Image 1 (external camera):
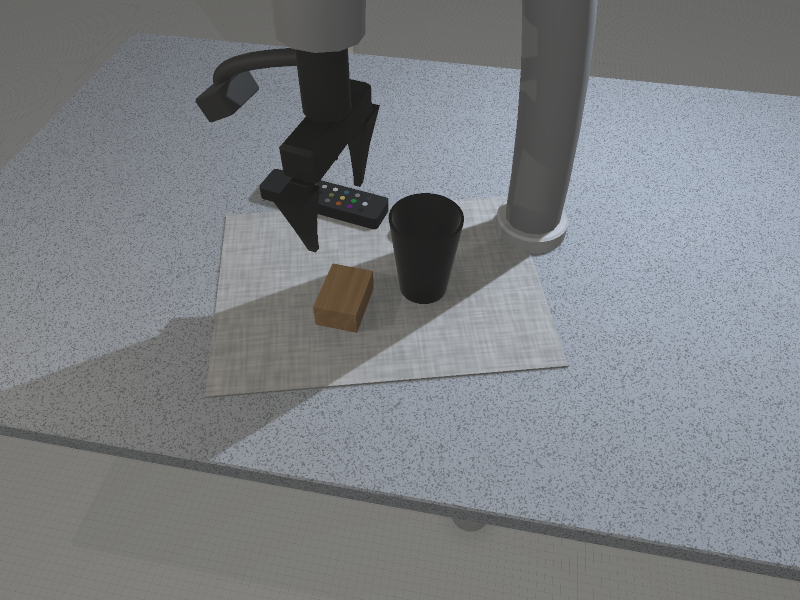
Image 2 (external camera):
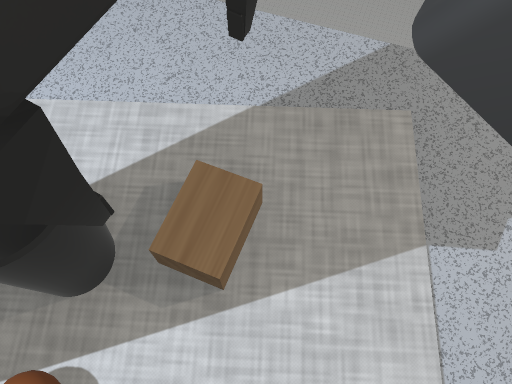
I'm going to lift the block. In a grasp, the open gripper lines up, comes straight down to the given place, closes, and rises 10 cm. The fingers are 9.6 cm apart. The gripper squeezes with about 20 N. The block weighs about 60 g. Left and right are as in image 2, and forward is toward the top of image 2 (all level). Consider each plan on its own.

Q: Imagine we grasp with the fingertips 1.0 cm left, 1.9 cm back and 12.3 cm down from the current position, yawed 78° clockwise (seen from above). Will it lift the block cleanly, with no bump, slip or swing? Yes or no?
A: No

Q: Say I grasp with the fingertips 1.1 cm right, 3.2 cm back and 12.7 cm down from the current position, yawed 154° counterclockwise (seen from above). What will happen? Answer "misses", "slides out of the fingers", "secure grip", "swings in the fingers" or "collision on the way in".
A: slides out of the fingers

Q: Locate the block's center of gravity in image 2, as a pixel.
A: [209, 224]
